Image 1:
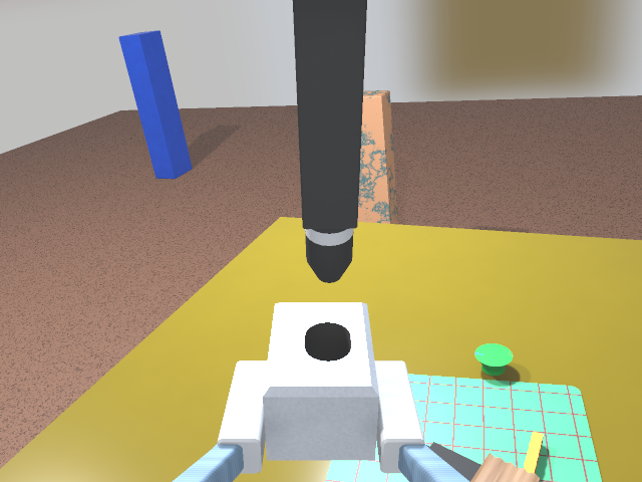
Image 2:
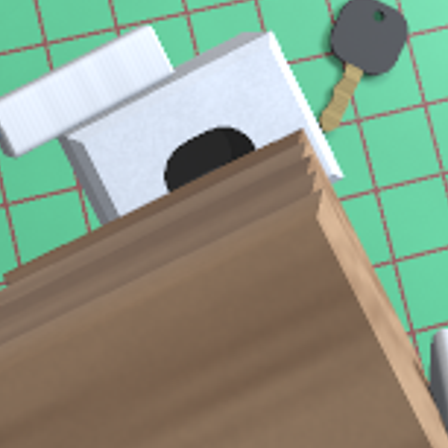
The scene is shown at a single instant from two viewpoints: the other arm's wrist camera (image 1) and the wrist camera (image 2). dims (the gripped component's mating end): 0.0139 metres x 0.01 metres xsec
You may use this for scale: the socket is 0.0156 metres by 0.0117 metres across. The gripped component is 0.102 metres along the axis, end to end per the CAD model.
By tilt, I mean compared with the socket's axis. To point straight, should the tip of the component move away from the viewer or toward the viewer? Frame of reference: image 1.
toward
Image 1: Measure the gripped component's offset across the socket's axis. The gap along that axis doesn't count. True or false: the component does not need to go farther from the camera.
False
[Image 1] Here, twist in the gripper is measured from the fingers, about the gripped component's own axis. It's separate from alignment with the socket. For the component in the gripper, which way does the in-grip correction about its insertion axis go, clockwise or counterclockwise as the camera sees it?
clockwise
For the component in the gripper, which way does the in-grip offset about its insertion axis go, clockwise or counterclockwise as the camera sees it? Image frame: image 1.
counterclockwise
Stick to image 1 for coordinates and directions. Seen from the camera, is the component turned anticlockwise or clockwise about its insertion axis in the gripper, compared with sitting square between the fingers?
Anticlockwise
